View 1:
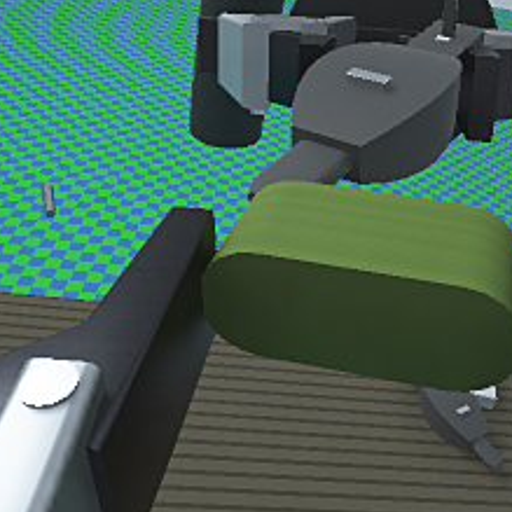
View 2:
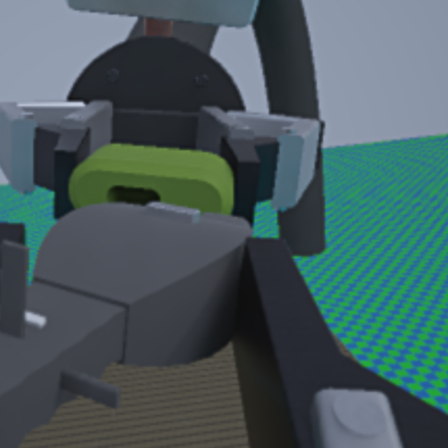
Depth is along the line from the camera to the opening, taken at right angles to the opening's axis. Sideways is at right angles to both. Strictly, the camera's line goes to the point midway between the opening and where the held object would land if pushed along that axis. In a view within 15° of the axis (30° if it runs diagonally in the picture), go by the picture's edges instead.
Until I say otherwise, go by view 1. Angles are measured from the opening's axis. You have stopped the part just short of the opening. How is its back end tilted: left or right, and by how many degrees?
Right, 15°
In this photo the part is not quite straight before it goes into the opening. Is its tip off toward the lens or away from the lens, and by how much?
Away from the lens, 10°
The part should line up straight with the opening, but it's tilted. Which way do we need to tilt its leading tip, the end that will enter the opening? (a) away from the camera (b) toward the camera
b
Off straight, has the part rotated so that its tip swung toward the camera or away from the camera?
Away from the camera
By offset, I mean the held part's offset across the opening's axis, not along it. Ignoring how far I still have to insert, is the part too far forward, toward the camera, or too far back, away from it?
It's too far back.
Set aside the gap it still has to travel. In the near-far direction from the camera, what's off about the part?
It's too far from the camera.
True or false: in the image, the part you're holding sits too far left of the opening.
True
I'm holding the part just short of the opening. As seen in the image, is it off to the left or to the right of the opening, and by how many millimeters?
To the left, 21.4 mm
